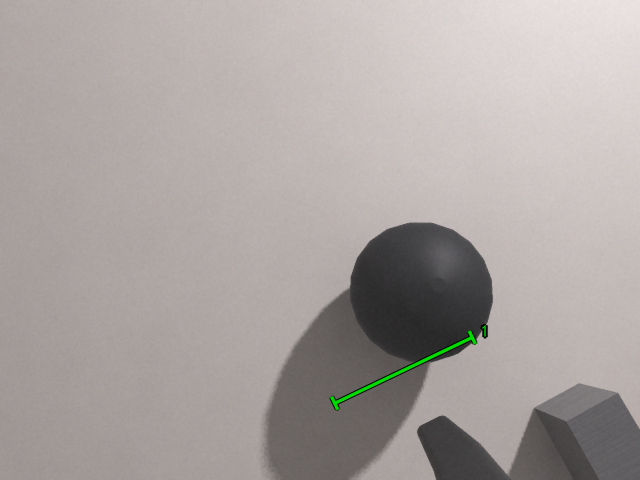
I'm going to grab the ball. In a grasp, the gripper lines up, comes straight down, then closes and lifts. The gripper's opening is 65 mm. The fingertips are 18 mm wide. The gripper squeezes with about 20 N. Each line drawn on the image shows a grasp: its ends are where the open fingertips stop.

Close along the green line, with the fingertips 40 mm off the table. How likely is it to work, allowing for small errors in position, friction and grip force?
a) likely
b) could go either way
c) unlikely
c
